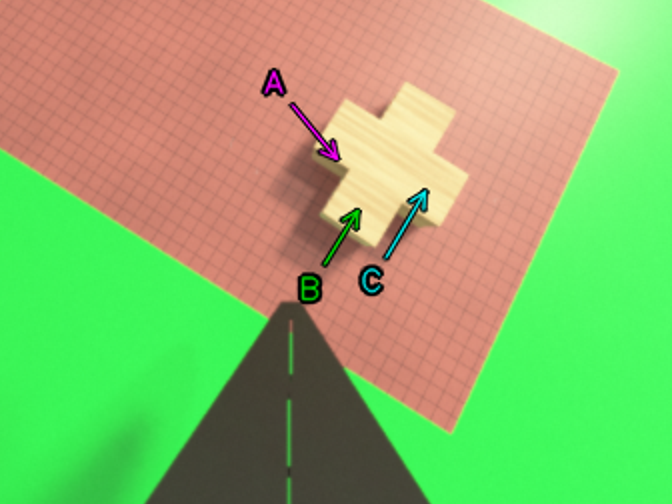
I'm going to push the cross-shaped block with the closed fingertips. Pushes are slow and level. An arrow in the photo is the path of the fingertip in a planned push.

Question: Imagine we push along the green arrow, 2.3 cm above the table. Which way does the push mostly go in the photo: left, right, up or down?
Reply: up

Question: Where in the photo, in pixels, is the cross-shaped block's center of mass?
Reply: (384, 166)

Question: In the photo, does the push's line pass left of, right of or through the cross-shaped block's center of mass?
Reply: Through it

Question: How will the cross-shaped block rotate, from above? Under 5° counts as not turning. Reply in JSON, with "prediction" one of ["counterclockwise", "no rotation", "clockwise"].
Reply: {"prediction": "no rotation"}
